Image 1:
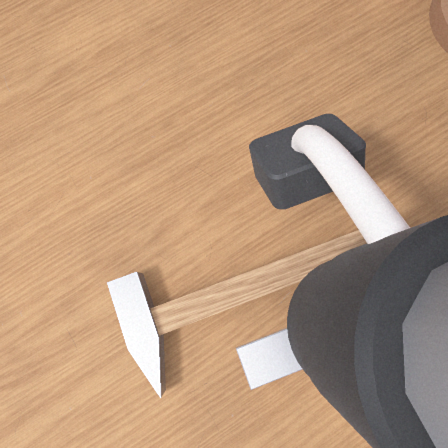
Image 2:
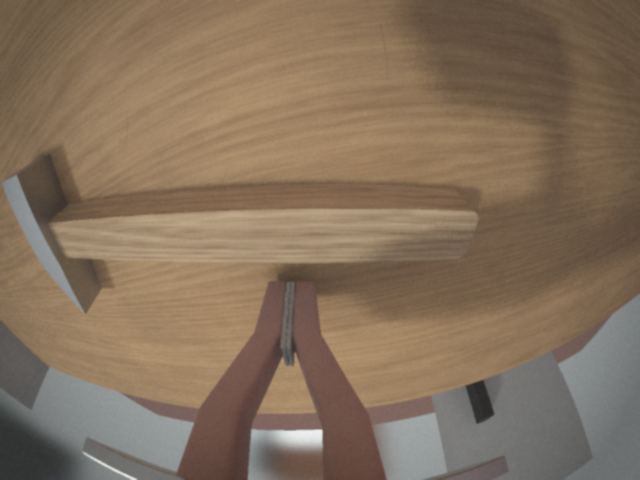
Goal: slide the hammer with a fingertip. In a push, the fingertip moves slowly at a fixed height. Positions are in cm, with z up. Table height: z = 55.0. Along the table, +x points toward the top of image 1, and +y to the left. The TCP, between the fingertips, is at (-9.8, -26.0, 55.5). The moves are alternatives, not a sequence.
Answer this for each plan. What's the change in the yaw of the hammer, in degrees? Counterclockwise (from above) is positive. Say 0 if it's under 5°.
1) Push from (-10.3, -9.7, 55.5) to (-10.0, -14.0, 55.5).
0
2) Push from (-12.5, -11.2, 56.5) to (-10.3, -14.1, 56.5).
0
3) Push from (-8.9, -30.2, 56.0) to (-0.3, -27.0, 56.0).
24
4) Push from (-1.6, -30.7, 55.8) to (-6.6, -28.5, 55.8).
-13
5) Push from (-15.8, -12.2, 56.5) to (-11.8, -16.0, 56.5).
36
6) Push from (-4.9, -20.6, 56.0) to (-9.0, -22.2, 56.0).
-23
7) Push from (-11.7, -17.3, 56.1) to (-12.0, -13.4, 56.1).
-29
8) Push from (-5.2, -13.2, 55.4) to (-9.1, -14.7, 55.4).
0
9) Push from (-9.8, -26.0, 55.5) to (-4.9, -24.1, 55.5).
17
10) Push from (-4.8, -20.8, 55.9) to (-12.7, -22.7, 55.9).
-46
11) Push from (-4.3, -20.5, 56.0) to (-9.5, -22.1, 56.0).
-26
